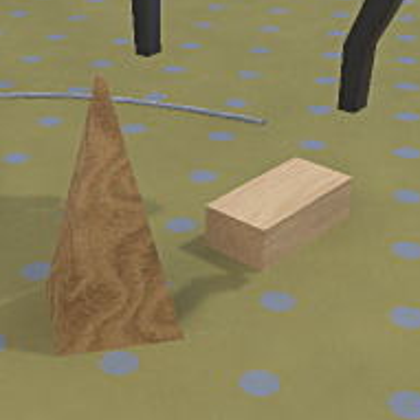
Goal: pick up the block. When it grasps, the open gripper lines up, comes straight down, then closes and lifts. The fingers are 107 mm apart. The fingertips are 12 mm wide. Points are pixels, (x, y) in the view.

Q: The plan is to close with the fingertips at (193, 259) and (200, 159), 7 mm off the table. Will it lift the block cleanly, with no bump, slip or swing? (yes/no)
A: no
